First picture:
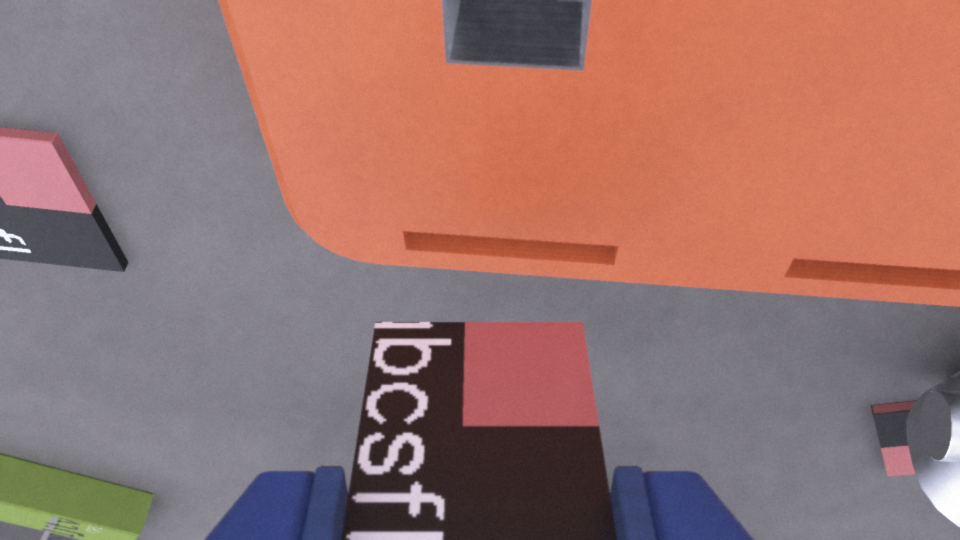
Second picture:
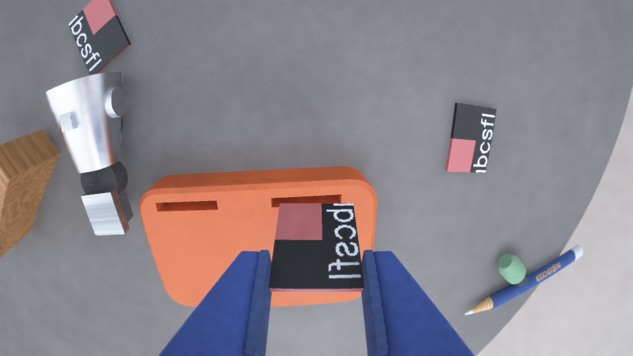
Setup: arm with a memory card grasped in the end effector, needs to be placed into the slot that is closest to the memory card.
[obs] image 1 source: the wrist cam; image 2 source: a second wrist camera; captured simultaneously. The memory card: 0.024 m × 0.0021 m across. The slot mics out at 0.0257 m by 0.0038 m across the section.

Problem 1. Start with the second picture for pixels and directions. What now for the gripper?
Tilt the memory card's tail end 8 deg right and 16 deg to the near side, pivoting on its leading end. Move the memory card 3 mm left and 2 mm to the far side. Then slide it straight in.
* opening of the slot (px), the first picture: (509, 248)
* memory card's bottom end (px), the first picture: (479, 327)
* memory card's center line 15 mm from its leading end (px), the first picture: (479, 426)
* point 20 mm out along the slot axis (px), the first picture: (494, 397)
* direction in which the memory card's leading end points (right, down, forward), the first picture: [0.00, -0.61, 0.79]
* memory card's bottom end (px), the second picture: (316, 205)
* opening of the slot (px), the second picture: (306, 201)
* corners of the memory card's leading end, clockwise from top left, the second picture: (279, 202), (353, 202), (352, 207), (280, 207)
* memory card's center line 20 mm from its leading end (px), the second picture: (316, 253)
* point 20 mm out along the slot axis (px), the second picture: (311, 228)
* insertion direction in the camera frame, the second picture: [-0.10, -0.35, 0.93]
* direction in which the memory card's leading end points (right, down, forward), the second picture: [0.00, -0.61, 0.79]
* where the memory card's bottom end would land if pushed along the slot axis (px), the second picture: (313, 193)
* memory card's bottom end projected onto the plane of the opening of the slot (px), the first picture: (487, 260)
